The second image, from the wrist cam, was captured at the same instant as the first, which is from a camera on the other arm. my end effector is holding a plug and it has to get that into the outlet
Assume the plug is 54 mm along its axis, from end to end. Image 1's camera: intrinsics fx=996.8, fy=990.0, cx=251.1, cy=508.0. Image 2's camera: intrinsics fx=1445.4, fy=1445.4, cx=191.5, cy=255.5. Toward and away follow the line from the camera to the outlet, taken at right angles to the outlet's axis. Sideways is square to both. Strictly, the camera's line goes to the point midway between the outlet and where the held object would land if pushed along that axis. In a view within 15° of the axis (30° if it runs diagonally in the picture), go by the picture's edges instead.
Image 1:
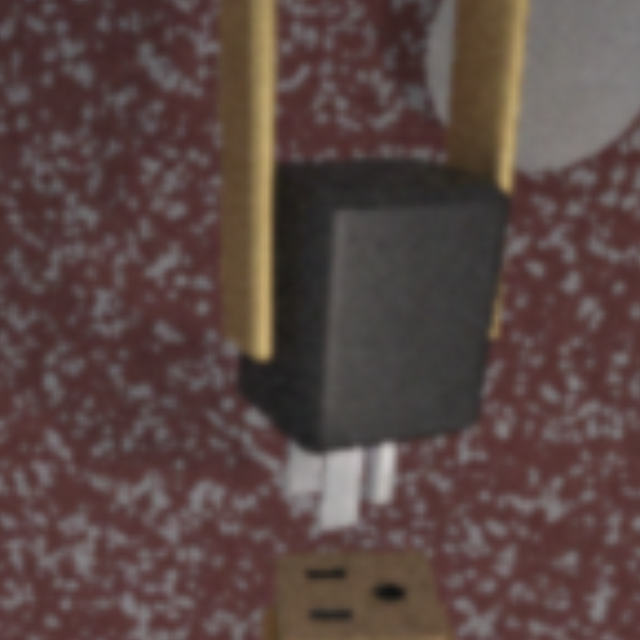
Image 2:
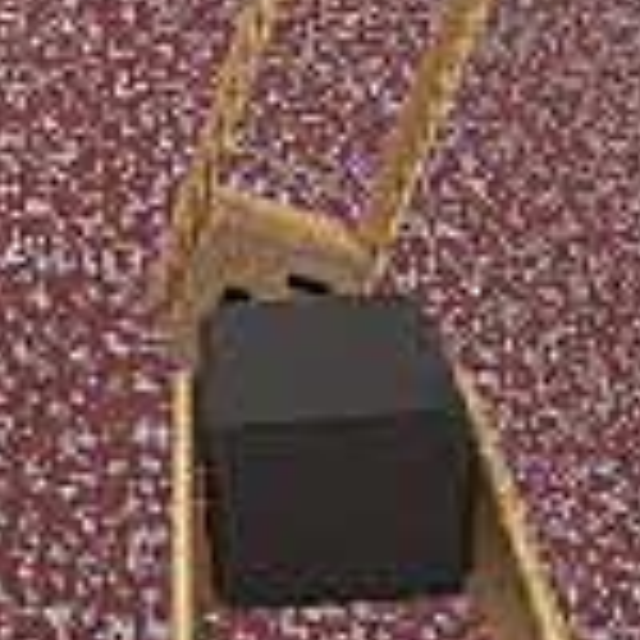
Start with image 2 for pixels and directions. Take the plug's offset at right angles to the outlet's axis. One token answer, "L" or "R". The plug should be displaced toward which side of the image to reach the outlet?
L
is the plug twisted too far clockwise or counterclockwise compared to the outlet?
counterclockwise
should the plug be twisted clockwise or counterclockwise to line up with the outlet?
clockwise
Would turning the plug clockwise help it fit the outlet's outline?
Yes.
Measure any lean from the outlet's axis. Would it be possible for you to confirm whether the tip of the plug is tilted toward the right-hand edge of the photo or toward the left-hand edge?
It is tilted toward the right-hand edge.
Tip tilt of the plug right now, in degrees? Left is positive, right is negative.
-5°
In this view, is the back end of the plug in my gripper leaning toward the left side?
Yes
